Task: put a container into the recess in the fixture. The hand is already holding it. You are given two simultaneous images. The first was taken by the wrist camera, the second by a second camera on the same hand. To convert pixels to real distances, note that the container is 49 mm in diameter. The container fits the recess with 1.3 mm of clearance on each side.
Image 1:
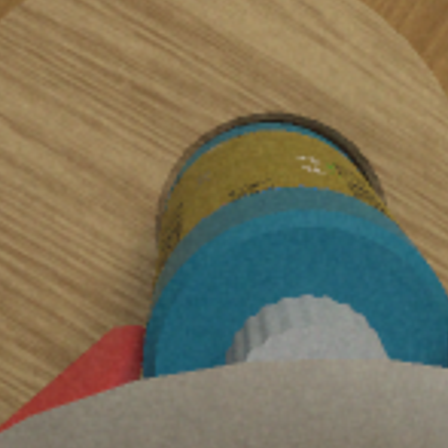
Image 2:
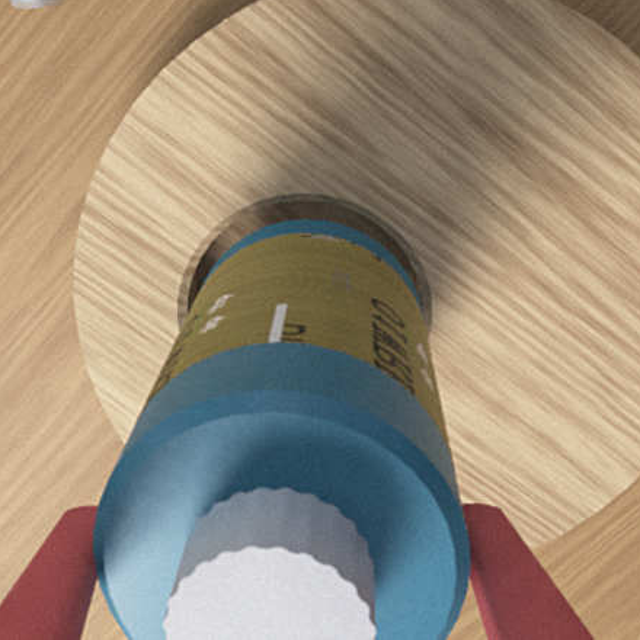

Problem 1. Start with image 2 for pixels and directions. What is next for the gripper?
Swing the container's tail end 2° to the right, pivoting on its leading end. Move the container 1.0 mm to the left and 1.6 mm nearer to the camera. Then slide it straight in.
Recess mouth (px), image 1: (272, 230)
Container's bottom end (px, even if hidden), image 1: (267, 225)
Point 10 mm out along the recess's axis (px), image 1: (273, 241)
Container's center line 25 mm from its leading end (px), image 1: (275, 256)
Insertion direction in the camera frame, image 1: [0.06, -0.26, 0.96]
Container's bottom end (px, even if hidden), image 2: (308, 325)
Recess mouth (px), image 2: (304, 316)
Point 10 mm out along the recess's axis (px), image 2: (303, 335)
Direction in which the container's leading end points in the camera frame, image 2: [0.08, -0.29, 0.95]
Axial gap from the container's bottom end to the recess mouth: 1.2 mm
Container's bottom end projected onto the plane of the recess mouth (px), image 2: (308, 323)
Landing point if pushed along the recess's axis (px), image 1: (267, 224)
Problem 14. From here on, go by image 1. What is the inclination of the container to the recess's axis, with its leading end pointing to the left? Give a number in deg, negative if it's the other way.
+3
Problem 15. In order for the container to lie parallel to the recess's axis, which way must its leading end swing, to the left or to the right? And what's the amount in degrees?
3° right
